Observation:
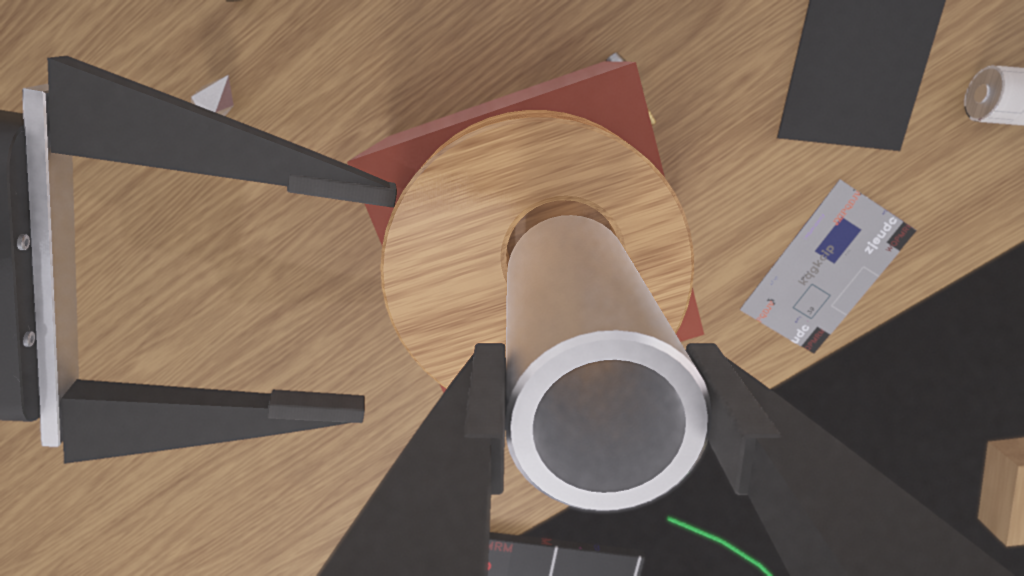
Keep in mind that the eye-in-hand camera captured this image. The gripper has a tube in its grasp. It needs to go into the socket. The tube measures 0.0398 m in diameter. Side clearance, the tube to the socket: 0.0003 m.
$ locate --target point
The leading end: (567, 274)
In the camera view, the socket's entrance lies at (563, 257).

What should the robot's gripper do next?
It's lined up and straight, so guide it straight in.

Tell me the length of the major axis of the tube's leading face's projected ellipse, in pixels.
122 px

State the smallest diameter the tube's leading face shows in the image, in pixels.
114 px

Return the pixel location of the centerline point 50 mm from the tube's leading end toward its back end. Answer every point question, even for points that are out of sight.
(584, 337)

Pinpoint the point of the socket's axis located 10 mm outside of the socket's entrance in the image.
(565, 266)

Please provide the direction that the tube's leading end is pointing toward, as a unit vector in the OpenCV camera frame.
[0.00, -0.34, 0.94]

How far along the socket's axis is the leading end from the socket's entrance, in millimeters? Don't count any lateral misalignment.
18 mm

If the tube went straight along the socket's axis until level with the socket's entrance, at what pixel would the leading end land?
(563, 258)

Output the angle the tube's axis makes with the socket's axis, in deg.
0°
